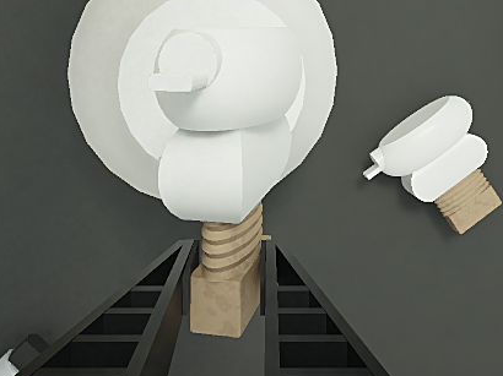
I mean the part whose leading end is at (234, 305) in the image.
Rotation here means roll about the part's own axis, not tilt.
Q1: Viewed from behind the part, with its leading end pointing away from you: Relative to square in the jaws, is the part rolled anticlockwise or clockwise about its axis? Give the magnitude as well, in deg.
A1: 13 degrees clockwise
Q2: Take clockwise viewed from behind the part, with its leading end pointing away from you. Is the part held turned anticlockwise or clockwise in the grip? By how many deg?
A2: 13 degrees clockwise
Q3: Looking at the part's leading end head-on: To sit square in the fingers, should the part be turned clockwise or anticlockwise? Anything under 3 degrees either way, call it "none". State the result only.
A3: clockwise
